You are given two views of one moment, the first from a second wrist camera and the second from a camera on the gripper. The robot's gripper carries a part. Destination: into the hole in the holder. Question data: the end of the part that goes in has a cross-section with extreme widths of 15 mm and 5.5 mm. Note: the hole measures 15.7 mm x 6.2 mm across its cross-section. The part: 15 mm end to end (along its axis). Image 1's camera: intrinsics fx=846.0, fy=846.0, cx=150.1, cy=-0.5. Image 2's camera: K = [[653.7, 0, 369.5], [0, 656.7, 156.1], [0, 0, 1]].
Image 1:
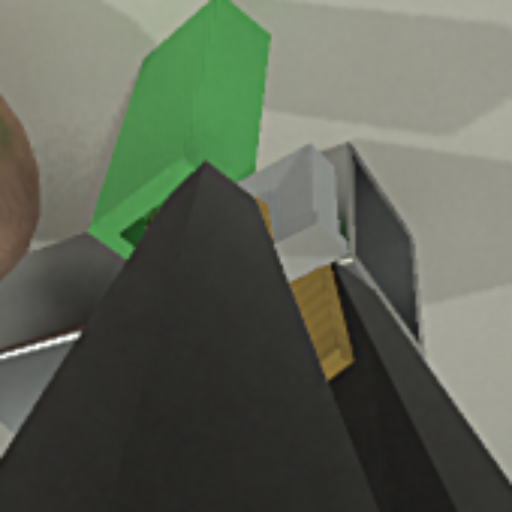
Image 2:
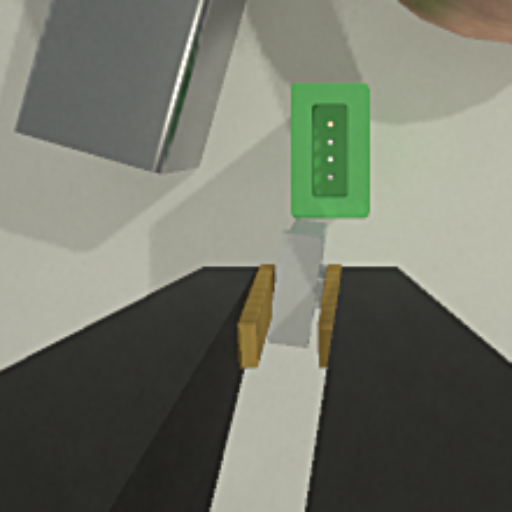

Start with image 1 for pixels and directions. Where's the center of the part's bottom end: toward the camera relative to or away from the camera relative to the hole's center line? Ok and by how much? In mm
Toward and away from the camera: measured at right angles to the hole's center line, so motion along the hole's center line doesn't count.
13.0 mm toward

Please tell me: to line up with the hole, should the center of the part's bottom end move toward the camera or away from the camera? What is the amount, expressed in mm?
13.0 mm away

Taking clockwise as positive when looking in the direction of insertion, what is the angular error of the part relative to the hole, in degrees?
8°

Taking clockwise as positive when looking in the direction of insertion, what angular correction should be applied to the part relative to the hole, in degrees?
-8°

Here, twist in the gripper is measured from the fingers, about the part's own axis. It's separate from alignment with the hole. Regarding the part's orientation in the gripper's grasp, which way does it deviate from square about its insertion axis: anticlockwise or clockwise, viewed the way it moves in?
Clockwise

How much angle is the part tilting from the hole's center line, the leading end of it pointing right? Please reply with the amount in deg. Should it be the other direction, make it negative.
-2

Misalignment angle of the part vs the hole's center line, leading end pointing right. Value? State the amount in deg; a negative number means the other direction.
-2

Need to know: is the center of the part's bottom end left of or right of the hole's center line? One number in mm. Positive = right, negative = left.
14.4

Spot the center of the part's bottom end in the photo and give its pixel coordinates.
(277, 178)

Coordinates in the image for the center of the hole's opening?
(166, 222)

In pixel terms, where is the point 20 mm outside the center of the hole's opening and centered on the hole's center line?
(139, 340)

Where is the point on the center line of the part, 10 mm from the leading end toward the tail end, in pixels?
(276, 233)

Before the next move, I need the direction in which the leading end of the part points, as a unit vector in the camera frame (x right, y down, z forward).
[0.14, -0.50, 0.86]

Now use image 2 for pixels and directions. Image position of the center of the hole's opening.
(329, 150)

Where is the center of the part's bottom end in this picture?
(305, 263)

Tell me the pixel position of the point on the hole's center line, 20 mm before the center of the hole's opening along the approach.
(321, 154)

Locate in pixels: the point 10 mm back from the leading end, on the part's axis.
(299, 280)

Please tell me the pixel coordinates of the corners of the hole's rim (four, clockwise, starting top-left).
(311, 104), (348, 104), (348, 197), (311, 197)

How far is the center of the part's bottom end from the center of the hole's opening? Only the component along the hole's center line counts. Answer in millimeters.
0.6 mm

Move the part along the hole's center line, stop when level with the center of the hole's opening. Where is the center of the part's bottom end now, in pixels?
(306, 263)

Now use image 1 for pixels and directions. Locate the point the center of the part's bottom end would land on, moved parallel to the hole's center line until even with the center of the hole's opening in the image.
(278, 175)

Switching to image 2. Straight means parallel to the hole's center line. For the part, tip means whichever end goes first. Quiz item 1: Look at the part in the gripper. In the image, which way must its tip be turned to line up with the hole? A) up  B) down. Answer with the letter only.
B

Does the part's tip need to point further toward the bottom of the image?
Yes
